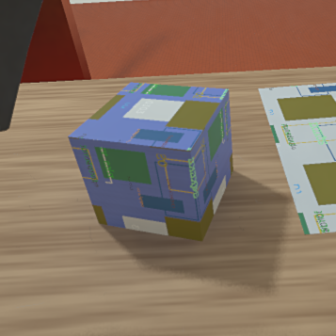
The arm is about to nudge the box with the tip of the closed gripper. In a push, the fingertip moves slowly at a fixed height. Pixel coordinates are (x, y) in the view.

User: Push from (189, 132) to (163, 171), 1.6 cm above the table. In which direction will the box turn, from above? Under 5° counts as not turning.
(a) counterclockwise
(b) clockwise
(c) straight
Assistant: a
